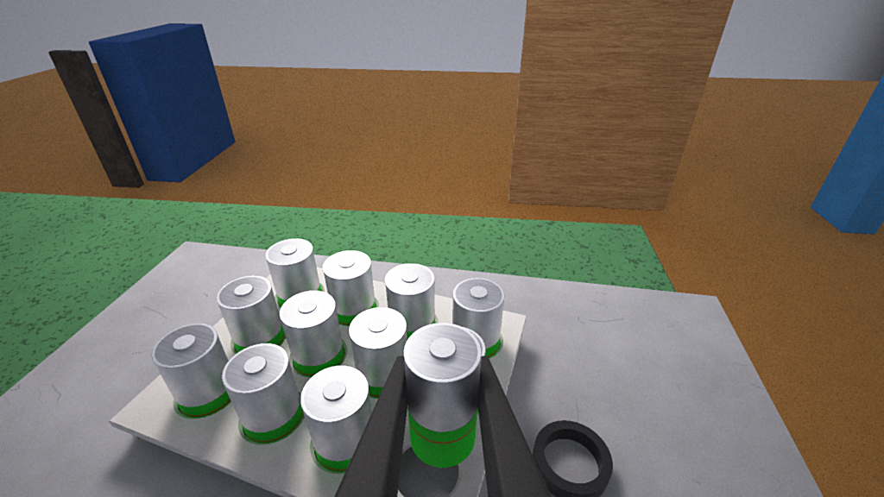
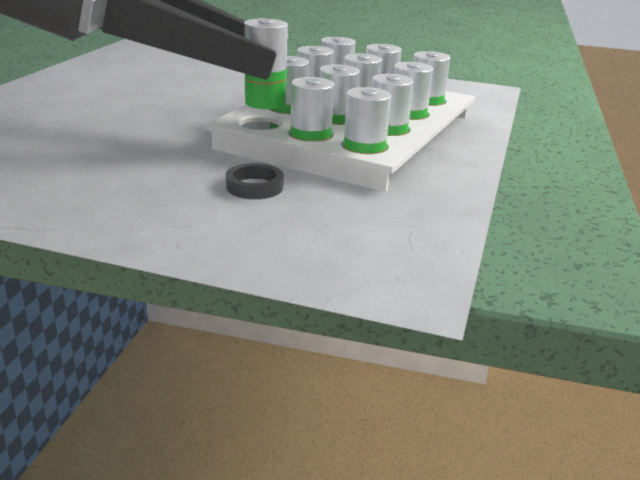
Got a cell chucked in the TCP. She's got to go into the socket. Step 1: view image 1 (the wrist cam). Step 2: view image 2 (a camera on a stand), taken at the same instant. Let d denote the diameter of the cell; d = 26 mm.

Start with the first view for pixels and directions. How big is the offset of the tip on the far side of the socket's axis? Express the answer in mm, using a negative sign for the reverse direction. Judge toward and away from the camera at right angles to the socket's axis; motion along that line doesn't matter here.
4.4

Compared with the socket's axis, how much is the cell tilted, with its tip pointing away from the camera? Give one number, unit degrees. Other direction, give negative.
0.0
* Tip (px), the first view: [442, 436]
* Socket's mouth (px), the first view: [426, 467]
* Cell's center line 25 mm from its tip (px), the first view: [442, 396]
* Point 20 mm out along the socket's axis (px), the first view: [425, 440]
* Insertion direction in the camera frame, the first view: [0.00, 0.83, 0.56]
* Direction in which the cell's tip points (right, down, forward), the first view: [0.00, 0.83, 0.56]
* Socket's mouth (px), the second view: [260, 122]
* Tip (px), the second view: [265, 103]
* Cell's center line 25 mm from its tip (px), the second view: [265, 64]
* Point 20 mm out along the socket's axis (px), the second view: [260, 92]
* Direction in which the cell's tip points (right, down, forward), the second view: [-0.04, 0.88, 0.48]
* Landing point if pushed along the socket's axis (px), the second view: [265, 126]
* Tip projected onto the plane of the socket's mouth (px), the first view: [442, 456]

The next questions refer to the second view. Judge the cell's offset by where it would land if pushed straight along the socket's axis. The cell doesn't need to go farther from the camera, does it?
Yes, it does.
